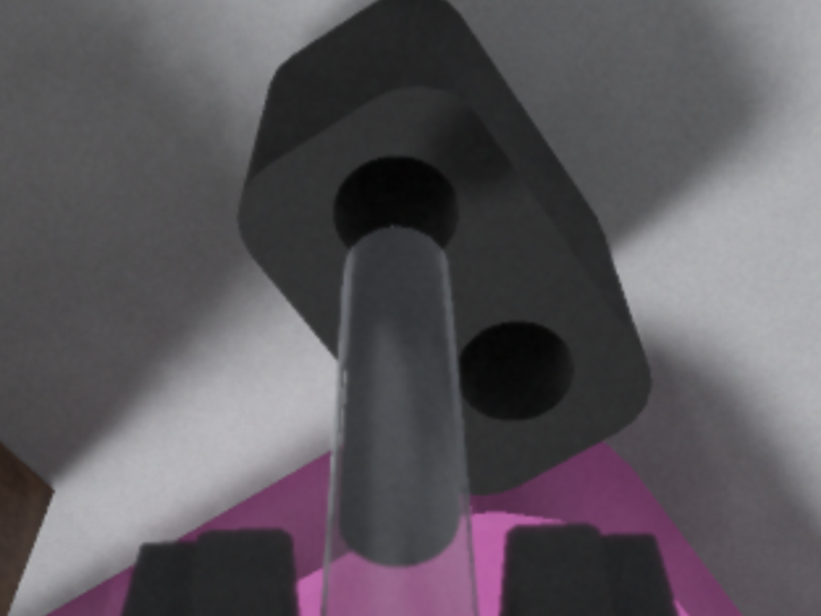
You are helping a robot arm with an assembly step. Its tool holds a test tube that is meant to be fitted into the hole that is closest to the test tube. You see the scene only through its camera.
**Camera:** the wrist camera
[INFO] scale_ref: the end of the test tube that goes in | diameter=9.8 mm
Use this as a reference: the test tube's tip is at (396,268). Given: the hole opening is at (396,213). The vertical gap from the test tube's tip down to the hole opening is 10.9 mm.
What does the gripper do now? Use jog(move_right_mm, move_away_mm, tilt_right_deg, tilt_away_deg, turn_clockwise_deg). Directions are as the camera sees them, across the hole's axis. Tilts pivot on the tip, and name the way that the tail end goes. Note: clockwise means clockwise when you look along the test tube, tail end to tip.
jog(0.0, -0.4, 0, 0, 0)
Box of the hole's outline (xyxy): [333, 155, 458, 268]
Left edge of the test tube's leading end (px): (349,269)
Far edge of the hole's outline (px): (396,268)
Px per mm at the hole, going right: 9.8
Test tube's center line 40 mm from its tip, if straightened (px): (399,566)
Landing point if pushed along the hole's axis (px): (396,217)
